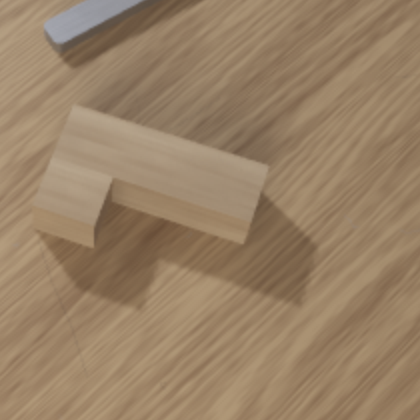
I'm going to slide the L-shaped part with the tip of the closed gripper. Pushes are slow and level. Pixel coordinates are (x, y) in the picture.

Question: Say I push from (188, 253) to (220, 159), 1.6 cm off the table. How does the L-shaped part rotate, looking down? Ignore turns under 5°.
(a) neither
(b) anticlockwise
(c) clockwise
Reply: b
